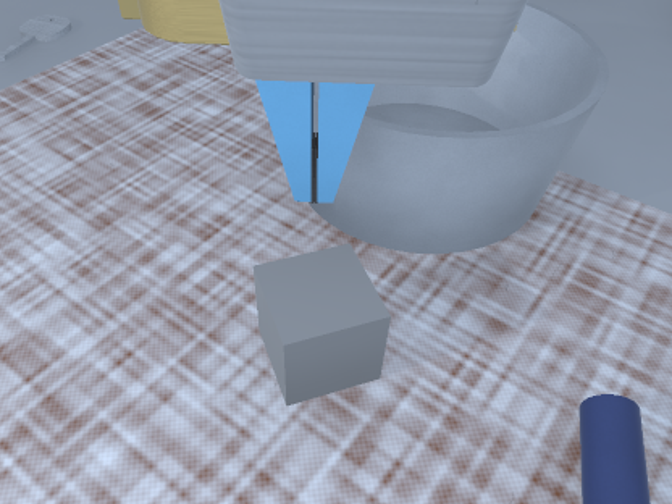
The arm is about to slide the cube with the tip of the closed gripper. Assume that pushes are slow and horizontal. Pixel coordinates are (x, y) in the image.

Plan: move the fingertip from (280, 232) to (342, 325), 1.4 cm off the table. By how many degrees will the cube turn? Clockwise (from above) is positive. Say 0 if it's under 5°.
24
